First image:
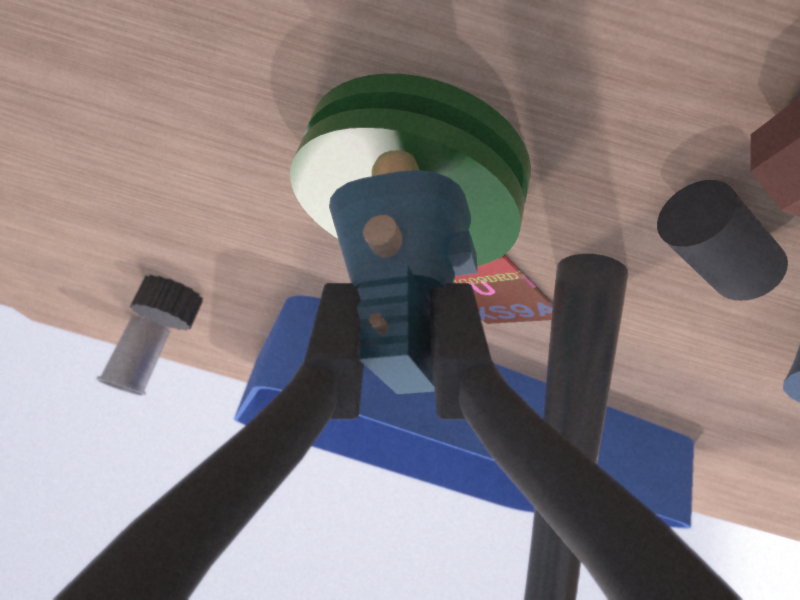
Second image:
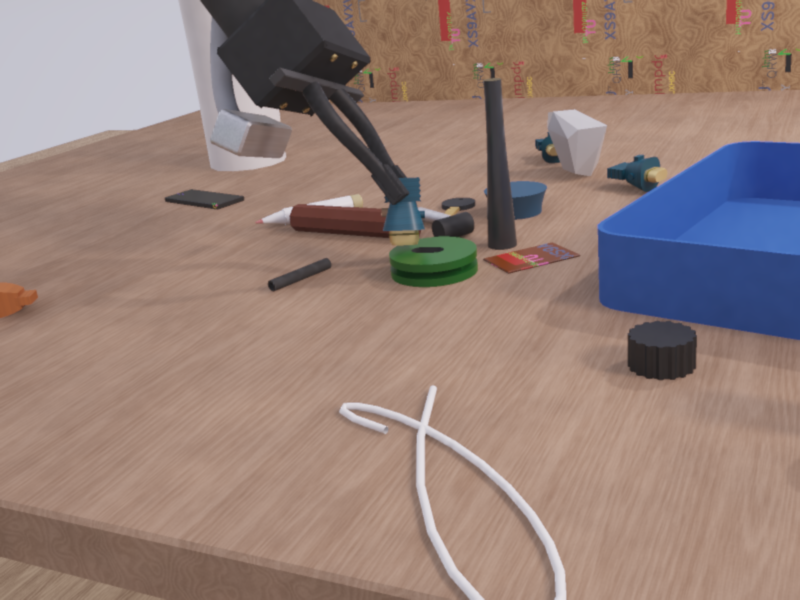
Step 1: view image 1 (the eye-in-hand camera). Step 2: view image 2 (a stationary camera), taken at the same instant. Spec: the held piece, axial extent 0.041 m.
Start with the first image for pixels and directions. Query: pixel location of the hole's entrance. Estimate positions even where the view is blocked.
(404, 203)
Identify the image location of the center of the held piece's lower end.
(401, 176)
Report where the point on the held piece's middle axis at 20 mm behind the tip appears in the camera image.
(401, 264)
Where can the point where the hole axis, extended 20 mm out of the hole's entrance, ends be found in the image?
(381, 280)
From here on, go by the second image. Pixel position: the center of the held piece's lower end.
(404, 244)
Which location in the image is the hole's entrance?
(427, 249)
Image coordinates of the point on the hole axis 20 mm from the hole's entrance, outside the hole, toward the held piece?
(424, 218)
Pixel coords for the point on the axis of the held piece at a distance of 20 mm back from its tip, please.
(403, 212)
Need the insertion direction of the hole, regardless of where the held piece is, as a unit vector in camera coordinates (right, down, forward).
[0.10, 0.93, 0.35]
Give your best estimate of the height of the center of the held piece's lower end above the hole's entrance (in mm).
3 mm
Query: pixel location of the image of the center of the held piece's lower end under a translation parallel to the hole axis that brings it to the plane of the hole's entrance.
(405, 249)
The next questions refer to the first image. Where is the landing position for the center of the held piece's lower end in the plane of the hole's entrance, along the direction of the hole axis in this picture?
(405, 163)
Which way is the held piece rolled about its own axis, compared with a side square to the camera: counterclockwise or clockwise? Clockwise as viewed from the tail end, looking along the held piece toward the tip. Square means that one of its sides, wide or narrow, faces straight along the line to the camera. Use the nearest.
counterclockwise
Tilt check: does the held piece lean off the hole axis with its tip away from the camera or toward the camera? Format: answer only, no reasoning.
away
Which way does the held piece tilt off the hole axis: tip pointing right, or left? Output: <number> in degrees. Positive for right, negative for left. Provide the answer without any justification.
-14
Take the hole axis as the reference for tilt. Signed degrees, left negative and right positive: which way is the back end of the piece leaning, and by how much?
+14°
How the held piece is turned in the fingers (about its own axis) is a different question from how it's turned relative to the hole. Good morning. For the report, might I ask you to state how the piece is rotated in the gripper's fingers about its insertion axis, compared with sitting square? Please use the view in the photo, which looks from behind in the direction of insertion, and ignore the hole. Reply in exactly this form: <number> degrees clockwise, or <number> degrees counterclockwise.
16 degrees counterclockwise
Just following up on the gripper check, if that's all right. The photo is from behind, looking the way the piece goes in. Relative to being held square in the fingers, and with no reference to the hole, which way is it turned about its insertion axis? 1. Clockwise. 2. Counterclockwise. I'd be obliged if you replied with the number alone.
2
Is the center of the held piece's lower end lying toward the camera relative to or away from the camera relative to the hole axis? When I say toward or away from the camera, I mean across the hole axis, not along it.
toward
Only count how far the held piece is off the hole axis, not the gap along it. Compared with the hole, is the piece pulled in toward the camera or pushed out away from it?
Pulled in
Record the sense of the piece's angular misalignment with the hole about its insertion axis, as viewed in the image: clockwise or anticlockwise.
anticlockwise
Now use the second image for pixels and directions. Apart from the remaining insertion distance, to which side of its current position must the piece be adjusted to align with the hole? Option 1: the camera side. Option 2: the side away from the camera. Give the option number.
1
